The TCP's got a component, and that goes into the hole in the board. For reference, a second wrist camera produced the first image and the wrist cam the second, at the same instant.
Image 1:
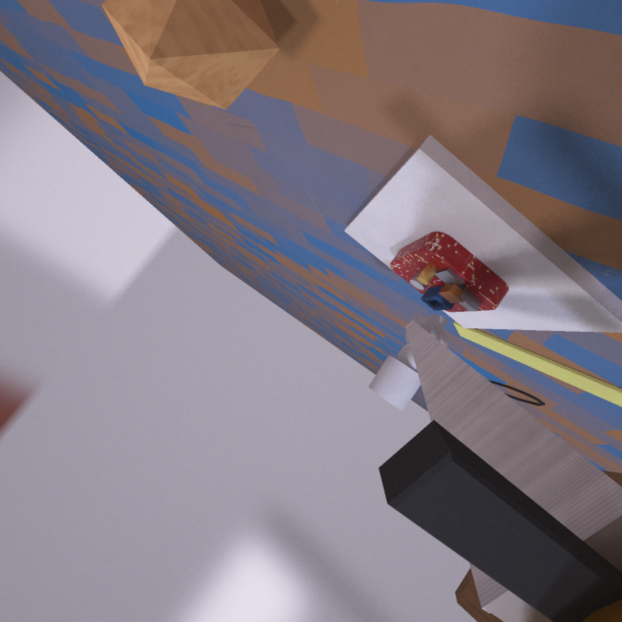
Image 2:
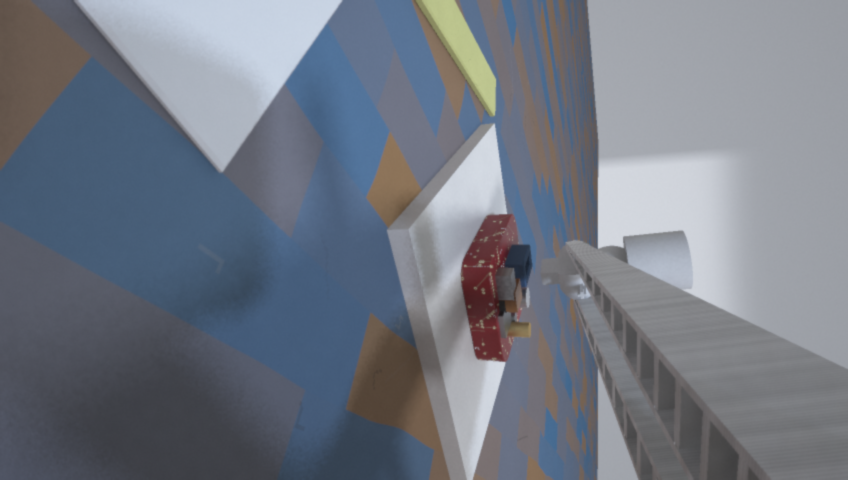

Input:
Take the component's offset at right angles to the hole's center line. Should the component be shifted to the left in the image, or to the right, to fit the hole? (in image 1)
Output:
It should be shifted to the left.
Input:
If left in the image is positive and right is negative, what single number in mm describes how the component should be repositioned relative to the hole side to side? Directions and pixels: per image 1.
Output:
+4.9 mm
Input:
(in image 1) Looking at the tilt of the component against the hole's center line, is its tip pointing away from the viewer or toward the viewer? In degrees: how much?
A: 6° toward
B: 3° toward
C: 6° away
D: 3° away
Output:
A
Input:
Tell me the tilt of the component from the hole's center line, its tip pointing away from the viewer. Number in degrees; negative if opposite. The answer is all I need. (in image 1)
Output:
-6
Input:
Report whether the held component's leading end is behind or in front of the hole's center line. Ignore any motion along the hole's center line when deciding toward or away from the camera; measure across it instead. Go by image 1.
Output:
in front
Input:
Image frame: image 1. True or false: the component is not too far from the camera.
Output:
True
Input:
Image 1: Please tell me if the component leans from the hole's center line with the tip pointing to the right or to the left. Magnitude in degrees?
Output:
left, 2°
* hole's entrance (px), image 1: [434, 304]
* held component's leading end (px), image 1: [439, 317]
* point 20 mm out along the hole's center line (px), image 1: [410, 338]
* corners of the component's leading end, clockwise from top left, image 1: [431, 314], [440, 315], [448, 320], [438, 319]
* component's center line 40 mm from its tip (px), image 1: [390, 391]
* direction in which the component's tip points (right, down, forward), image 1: [0.56, -0.83, 0.02]
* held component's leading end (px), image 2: [542, 271]
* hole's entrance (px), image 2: [528, 265]
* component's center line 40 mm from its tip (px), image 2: [672, 260]
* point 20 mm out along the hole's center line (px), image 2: [586, 265]
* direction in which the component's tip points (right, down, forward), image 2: [-0.93, 0.12, 0.34]
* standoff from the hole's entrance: 6.1 mm
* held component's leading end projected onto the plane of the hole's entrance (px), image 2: [524, 271]
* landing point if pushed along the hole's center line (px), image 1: [447, 306]
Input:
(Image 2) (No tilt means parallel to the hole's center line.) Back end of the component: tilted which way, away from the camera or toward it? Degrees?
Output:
Away from the camera, 2°
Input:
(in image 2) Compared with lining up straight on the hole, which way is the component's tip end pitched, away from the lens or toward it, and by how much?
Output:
Toward the lens, 2°
